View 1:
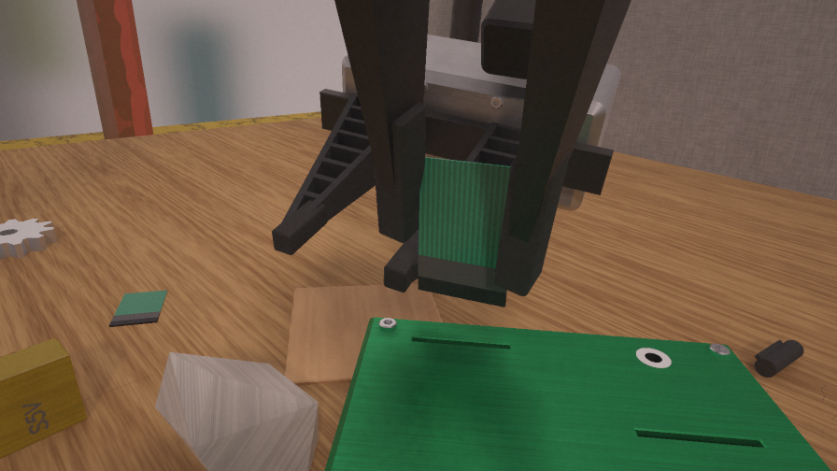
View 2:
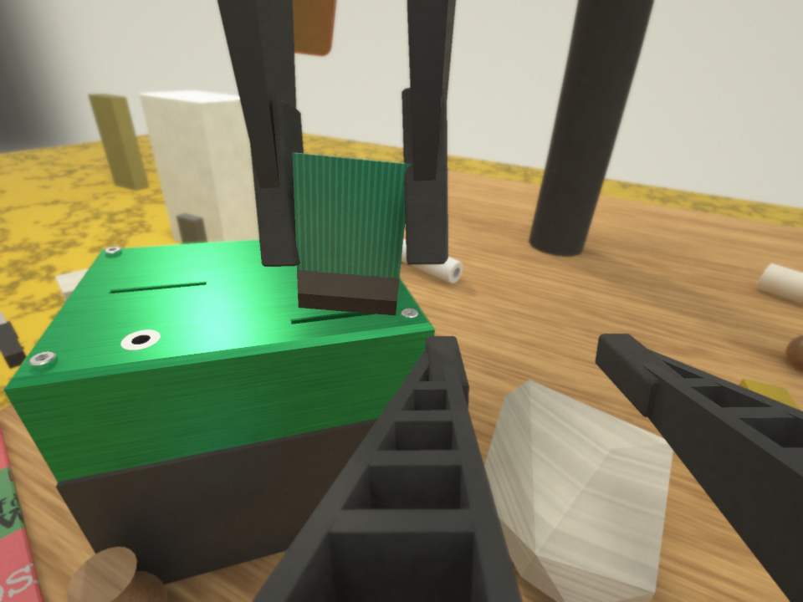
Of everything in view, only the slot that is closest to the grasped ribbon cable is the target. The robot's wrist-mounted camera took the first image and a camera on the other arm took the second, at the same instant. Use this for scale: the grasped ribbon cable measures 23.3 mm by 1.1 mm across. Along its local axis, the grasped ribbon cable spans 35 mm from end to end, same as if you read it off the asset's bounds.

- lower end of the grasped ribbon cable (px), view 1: [460, 297]
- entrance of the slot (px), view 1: [461, 342]
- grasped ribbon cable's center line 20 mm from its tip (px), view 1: [464, 224]
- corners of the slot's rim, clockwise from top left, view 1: [412, 336], [509, 344], [510, 348], [412, 340]
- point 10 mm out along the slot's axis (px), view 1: [464, 307]
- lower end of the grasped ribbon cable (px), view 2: [347, 310]
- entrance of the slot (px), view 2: [338, 316]
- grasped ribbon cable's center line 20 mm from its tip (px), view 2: [350, 232]
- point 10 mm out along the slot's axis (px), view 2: [337, 283]
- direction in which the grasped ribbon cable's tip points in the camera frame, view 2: [-0.09, 0.86, 0.50]
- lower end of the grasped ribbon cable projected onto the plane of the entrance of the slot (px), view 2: [347, 335]
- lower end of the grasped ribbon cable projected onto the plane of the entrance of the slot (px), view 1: [458, 321]
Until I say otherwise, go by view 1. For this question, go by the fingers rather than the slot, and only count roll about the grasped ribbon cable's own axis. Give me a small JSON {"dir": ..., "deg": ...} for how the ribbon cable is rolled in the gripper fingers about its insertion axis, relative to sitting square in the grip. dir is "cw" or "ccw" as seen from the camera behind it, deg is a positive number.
{"dir": "ccw", "deg": 8}
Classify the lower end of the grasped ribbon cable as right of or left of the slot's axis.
left
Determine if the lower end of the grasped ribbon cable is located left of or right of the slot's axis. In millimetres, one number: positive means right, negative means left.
-1.2
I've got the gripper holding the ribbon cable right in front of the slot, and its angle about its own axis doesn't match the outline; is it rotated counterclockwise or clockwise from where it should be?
It's rotated 18° clockwise from where it should be.
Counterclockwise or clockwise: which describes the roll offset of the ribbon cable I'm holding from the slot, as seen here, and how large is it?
Clockwise, 18°.
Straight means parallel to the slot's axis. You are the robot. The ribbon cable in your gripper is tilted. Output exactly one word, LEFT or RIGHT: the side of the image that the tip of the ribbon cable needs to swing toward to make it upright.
LEFT
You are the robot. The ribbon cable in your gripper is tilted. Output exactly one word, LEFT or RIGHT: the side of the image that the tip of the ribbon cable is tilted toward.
RIGHT
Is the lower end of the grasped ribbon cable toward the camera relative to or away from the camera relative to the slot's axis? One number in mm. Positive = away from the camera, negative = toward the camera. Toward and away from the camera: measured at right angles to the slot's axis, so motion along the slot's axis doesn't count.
9.2
